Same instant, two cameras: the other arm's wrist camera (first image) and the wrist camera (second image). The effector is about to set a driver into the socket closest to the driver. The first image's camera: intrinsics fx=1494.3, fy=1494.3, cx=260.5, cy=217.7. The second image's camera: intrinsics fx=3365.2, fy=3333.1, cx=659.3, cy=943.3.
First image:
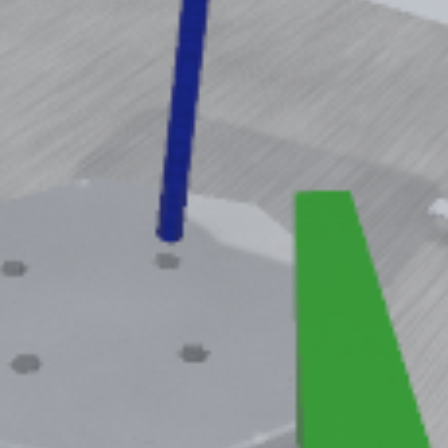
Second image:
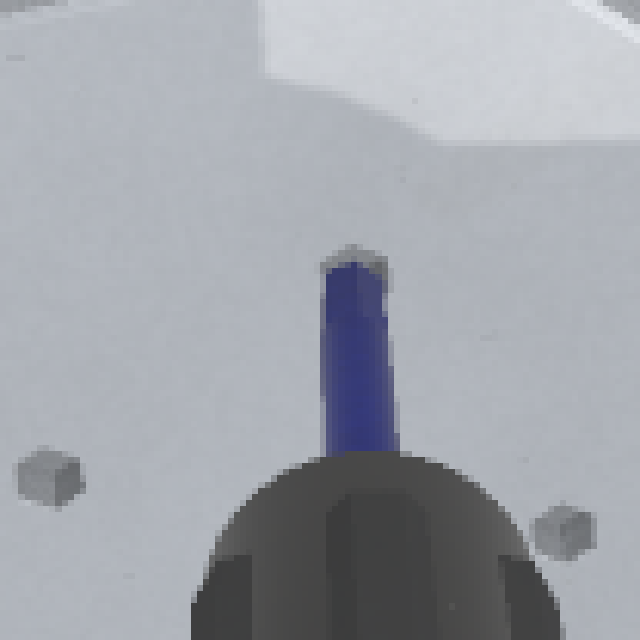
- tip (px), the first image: (168, 238)
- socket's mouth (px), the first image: (166, 260)
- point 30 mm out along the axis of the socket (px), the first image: (179, 91)
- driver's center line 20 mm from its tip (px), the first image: (182, 118)
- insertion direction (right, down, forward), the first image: [-0.09, 0.83, 0.54]
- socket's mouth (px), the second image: (355, 279)
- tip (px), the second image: (351, 290)
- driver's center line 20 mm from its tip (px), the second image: (359, 409)
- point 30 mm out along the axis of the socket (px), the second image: (384, 536)
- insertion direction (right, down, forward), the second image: [-0.12, -0.63, 0.77]
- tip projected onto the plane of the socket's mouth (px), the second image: (348, 264)
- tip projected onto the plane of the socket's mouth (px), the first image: (167, 256)
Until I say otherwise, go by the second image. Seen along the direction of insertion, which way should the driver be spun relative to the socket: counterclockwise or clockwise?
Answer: It should be spun counterclockwise.
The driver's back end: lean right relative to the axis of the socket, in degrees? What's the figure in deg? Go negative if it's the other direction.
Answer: -1
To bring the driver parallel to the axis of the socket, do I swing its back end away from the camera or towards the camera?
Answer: away
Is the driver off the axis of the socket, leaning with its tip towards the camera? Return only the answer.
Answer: no
